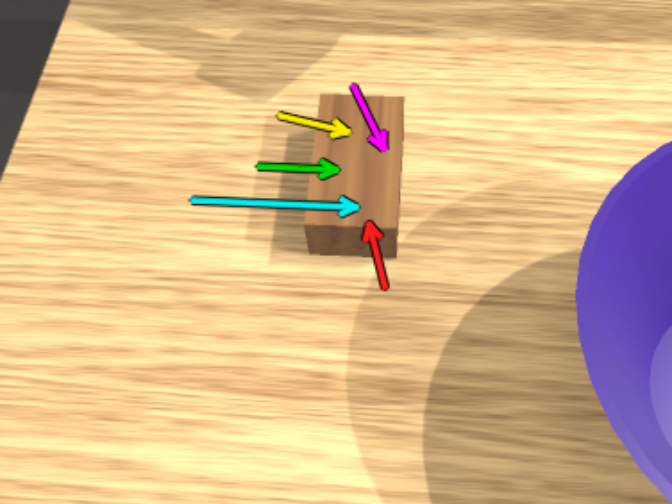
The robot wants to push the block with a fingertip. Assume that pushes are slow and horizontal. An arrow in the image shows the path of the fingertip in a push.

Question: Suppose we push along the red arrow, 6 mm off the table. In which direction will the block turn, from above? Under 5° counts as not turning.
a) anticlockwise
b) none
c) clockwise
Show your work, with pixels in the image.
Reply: The push goes from (384, 287) to (369, 224).
In the image, it goes mostly up.
The center of mass is at (357, 174). Projected to the push's height, it's at (358, 182).
The push's line passes through the center of mass.
Pushing up, through the center of mass, slides it with almost no turn.
Answer: b
